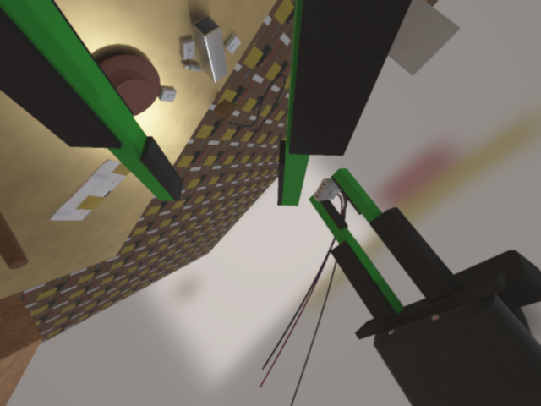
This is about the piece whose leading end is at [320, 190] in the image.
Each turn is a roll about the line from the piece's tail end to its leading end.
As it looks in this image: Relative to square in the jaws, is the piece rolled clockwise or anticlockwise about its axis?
anticlockwise
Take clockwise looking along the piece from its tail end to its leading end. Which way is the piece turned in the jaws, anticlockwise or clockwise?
clockwise
